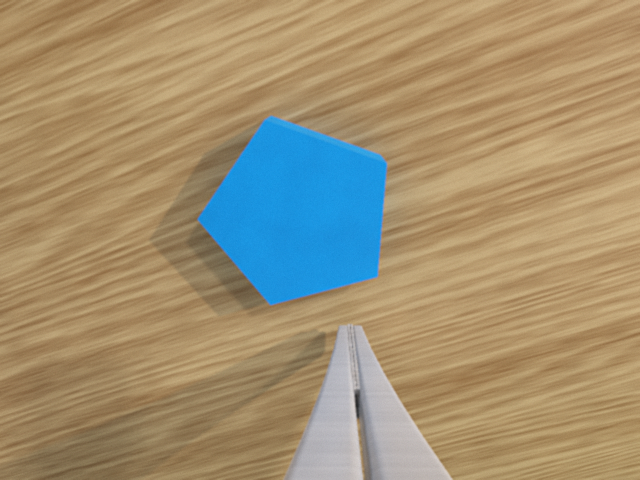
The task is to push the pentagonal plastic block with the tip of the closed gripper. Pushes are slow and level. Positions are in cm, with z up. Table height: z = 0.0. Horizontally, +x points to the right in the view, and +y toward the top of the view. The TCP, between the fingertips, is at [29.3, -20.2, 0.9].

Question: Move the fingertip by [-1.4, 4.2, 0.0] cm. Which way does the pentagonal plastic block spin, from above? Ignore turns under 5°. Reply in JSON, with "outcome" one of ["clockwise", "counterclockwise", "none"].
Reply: {"outcome": "none"}

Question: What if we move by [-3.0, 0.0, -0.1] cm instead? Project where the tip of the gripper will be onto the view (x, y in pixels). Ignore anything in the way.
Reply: [271, 334]

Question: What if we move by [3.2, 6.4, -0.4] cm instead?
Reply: [450, 168]

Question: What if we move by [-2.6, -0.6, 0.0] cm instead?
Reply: [282, 350]
